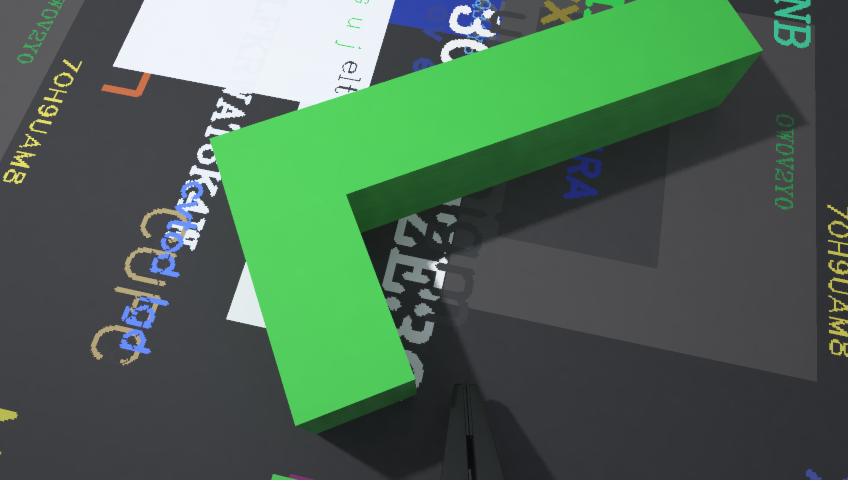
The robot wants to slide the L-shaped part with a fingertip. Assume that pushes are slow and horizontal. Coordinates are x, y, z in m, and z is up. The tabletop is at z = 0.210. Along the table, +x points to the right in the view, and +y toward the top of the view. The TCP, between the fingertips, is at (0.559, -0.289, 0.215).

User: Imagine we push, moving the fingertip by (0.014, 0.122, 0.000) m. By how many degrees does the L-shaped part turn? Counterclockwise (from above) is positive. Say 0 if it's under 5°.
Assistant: 24
